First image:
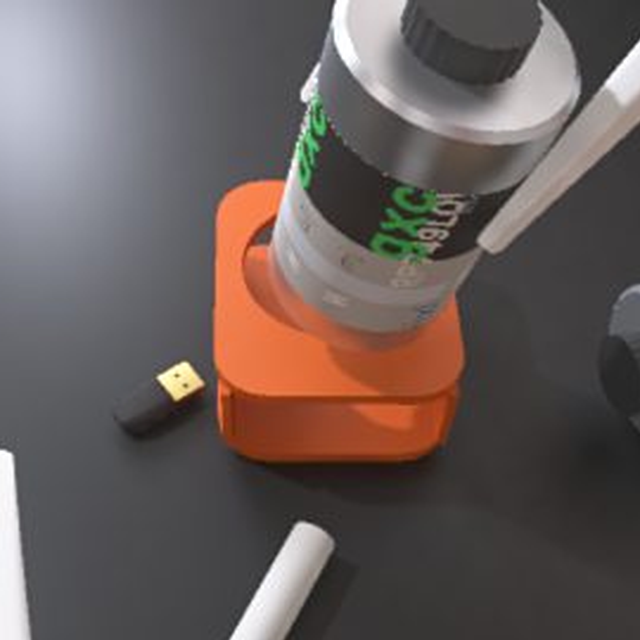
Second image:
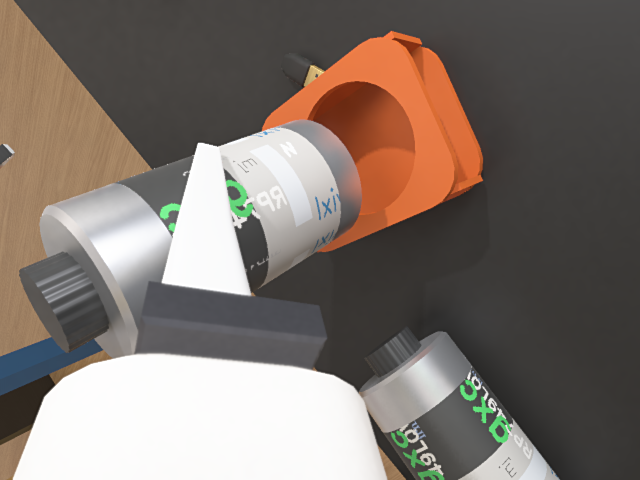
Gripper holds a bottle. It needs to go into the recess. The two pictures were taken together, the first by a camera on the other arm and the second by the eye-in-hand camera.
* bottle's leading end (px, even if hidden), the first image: (358, 272)
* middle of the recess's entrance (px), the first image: (334, 265)
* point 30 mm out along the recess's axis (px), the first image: (340, 201)
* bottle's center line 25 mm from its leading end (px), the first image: (376, 230)
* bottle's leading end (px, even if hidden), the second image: (315, 179)
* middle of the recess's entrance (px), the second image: (354, 150)
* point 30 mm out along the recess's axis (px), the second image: (316, 156)
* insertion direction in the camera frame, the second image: [0.58, -0.23, 0.78]
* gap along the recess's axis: 15 mm
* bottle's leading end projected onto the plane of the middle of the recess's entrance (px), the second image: (333, 175)
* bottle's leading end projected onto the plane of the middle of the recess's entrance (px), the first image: (354, 303)
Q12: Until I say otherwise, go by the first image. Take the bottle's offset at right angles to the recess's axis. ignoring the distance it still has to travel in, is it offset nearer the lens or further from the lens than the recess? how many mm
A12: nearer the lens, 15 mm
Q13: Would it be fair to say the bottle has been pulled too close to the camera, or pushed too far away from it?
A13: pulled
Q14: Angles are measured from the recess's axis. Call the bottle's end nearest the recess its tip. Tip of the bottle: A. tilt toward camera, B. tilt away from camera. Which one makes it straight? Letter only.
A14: A
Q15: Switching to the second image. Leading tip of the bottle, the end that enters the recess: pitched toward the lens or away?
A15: Toward the lens
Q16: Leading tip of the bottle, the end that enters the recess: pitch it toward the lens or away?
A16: Away
